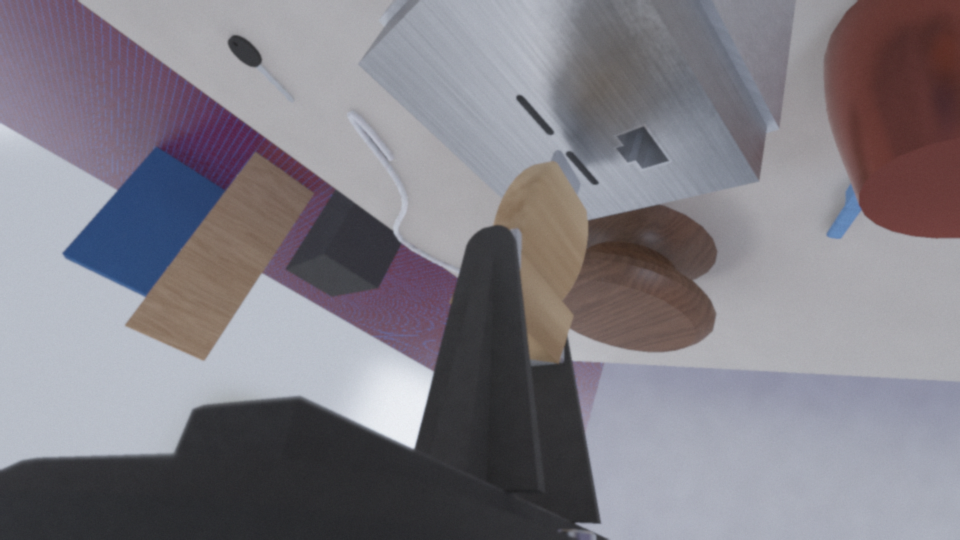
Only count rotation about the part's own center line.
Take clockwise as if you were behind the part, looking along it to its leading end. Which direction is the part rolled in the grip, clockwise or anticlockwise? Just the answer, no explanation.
anticlockwise
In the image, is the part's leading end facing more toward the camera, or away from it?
away
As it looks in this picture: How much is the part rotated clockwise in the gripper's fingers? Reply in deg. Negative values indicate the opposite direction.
-9
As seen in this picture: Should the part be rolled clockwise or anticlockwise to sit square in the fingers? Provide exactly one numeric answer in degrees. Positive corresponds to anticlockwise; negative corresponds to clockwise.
-9
